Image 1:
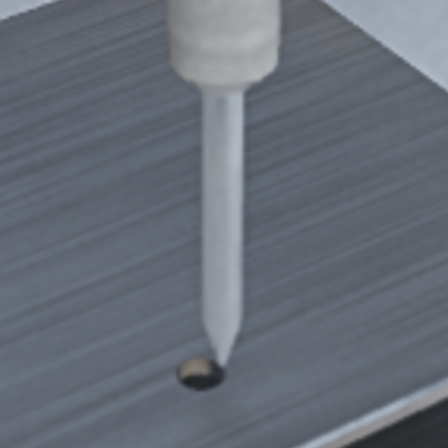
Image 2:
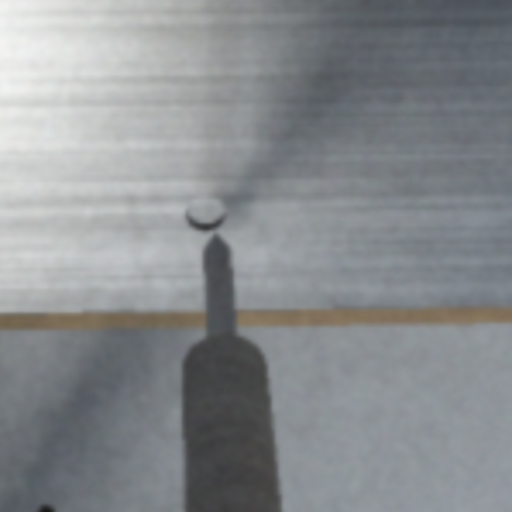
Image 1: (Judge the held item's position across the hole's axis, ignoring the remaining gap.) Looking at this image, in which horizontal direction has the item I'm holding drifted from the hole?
To the right.

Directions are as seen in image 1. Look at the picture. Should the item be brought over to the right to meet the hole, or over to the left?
left

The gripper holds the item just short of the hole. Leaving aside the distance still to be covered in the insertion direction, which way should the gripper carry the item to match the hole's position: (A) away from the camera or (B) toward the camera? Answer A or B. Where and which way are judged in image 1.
A

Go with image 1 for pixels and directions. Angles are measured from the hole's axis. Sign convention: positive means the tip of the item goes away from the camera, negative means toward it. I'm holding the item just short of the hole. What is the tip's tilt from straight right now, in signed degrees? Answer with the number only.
-3

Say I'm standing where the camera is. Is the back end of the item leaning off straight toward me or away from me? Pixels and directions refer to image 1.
Away
